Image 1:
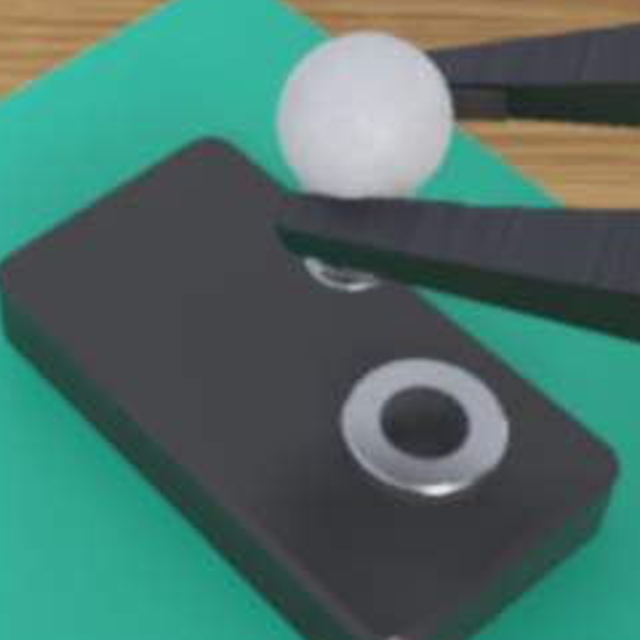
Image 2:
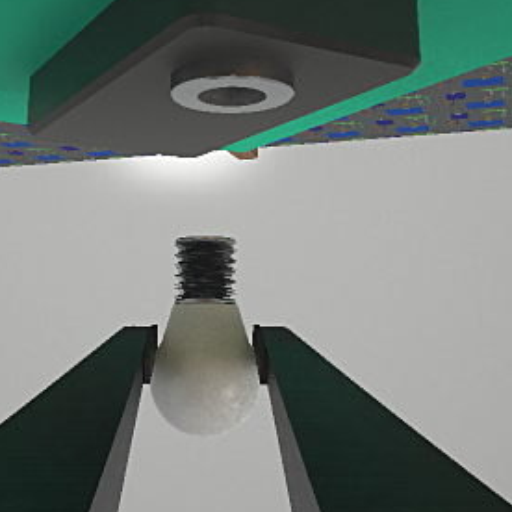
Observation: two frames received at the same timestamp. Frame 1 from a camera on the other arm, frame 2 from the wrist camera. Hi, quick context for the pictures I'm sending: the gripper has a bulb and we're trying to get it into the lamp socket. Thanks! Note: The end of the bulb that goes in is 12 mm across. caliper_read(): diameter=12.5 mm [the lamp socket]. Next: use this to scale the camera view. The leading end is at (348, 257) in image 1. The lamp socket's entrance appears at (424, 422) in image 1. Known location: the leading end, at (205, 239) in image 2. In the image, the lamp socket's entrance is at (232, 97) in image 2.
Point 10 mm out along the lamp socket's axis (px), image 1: (432, 378)
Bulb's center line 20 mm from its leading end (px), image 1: (360, 149)
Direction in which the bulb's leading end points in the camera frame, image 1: [0.06, 0.64, 0.77]
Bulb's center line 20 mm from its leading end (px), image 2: (205, 349)
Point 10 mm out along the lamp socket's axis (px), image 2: (232, 151)
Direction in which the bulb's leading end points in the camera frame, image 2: [0.01, -0.97, 0.24]
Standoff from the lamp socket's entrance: 24 mm
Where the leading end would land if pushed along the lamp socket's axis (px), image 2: (206, 117)
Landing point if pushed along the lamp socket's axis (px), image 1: (336, 368)
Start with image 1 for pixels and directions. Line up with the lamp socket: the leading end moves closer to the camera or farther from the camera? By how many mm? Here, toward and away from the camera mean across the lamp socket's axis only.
7 mm closer
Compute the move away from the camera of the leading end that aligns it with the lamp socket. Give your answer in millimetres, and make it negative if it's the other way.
-7
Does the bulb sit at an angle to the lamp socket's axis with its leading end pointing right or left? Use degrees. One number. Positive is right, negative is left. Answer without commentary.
0.0
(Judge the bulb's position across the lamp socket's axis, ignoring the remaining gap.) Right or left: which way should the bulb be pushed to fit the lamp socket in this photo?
It should be pushed to the right.
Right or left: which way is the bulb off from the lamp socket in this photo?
It's off to the left.
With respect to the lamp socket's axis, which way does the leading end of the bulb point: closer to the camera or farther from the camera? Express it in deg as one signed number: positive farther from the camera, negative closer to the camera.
0.0
